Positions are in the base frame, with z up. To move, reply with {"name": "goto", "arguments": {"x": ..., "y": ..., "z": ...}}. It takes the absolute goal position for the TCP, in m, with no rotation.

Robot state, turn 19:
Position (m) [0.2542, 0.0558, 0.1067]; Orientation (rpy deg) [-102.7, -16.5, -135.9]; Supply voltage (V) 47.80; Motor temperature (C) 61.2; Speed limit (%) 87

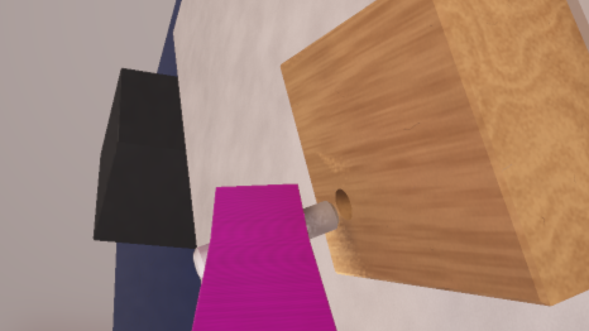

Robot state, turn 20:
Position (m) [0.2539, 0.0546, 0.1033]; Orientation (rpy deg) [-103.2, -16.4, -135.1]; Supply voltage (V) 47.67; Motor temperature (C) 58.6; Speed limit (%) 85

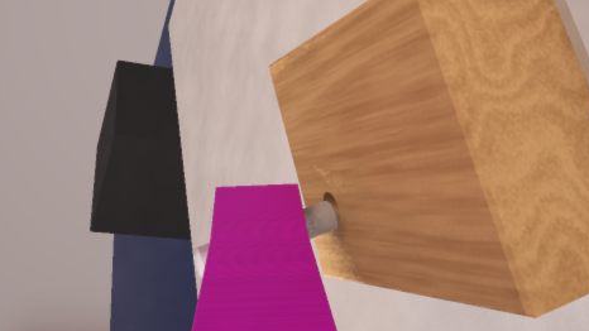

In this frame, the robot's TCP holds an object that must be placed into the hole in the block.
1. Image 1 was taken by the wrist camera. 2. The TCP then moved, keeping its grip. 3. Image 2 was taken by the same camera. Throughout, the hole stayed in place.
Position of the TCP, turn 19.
[0.2542, 0.0558, 0.1067]

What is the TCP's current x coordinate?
0.2539 m
